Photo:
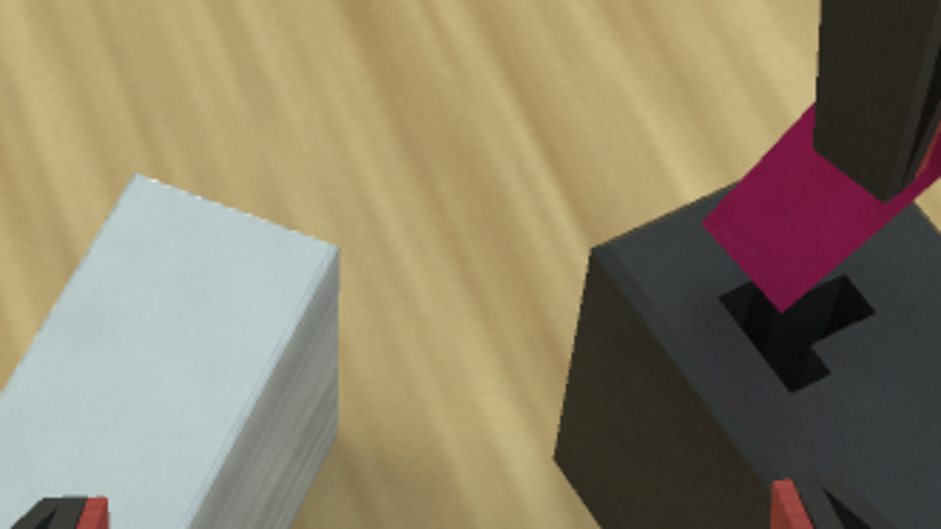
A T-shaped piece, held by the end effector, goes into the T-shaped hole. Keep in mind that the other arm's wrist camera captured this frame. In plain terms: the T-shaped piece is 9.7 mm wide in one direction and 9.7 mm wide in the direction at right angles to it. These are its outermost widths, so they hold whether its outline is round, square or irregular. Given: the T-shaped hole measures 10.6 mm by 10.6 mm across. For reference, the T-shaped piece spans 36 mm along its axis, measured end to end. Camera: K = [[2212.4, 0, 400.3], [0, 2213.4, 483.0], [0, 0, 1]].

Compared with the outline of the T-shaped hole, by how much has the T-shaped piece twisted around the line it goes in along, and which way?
Anticlockwise, 14°.
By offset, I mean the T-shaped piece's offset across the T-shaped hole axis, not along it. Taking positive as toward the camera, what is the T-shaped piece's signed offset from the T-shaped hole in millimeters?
-4.2 mm
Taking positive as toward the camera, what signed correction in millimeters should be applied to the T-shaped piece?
+4.2 mm
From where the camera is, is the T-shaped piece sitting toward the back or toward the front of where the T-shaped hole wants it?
back
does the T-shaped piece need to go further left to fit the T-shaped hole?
no
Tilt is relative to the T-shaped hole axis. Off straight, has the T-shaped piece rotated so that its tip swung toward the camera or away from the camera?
Away from the camera
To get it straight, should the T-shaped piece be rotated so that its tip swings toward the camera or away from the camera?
Toward the camera
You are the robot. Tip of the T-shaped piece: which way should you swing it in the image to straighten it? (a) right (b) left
a
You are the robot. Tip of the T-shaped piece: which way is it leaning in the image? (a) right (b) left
b
